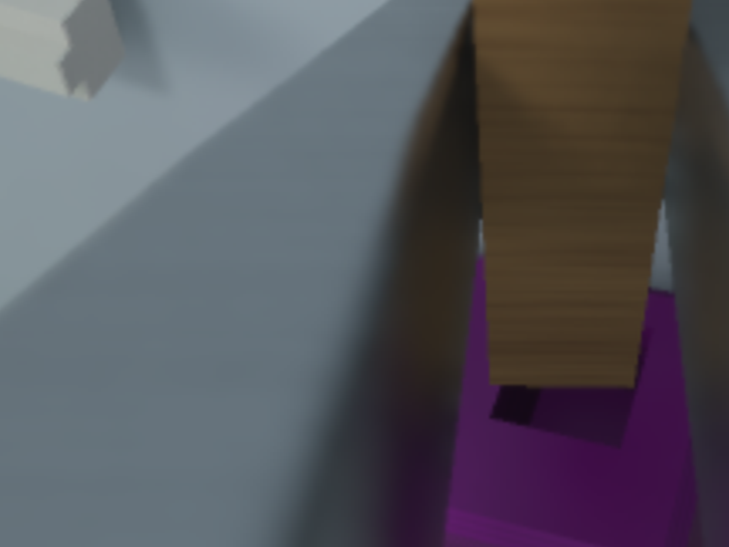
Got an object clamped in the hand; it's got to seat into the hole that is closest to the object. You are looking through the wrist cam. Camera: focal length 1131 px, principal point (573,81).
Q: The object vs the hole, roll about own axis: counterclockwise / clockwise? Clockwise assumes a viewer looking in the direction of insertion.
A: counterclockwise
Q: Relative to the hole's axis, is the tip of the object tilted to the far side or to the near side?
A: far side
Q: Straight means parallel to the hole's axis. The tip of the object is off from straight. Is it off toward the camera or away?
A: away
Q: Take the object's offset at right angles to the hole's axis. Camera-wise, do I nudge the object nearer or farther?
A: farther
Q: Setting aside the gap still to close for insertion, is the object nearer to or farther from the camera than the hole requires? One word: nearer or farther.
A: nearer
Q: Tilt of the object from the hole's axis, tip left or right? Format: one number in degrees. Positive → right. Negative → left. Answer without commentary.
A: -8
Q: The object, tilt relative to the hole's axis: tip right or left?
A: left
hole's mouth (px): (573,372)
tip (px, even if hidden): (562,327)
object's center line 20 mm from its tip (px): (568,193)
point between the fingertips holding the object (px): (573,62)
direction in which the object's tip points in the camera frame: [-0.03, 0.68, 0.73]
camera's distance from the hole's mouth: 11.7 cm
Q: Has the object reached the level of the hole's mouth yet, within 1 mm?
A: no
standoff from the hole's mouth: 12.1 mm
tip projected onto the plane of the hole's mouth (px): (575,391)
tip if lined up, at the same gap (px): (559,307)
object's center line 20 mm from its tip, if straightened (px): (534,192)
